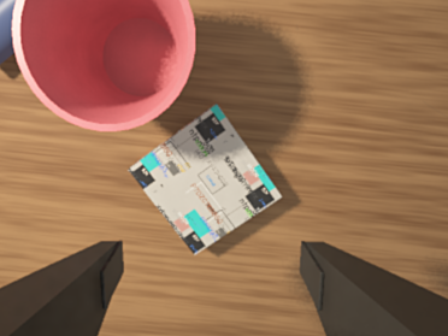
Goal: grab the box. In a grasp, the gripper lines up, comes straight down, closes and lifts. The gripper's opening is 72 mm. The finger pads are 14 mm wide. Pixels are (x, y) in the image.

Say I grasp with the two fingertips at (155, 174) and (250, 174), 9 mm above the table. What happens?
A finger hits the box on the way in.
